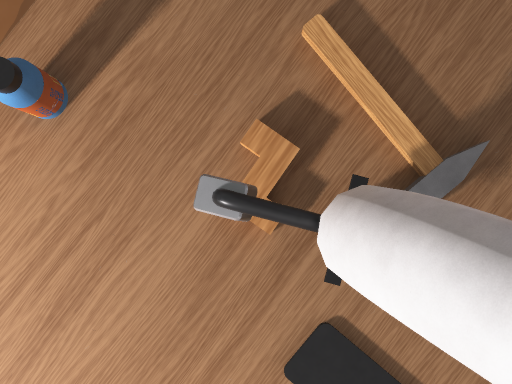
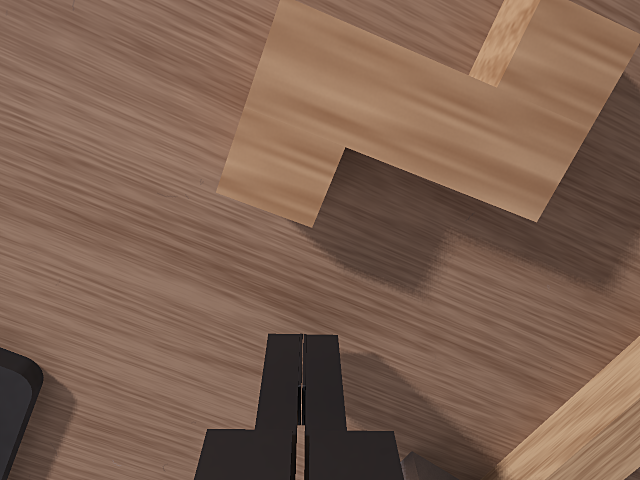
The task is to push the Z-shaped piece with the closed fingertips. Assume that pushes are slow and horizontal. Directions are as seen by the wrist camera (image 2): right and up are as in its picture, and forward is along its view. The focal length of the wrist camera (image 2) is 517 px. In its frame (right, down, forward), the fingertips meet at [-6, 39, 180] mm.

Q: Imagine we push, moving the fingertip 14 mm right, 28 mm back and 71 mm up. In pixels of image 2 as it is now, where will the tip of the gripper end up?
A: [348, 129]

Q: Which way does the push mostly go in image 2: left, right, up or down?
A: up

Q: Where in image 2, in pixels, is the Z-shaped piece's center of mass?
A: [410, 111]

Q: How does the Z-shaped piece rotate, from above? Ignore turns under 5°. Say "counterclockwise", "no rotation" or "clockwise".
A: clockwise

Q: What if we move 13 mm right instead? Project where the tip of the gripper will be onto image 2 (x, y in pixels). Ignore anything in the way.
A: [339, 351]

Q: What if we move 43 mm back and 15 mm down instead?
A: [297, 444]

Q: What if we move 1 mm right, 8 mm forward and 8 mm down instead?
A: [305, 370]

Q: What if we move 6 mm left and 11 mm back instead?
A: [283, 358]

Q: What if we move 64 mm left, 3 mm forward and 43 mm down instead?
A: [120, 472]

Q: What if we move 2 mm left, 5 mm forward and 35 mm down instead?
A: [298, 446]
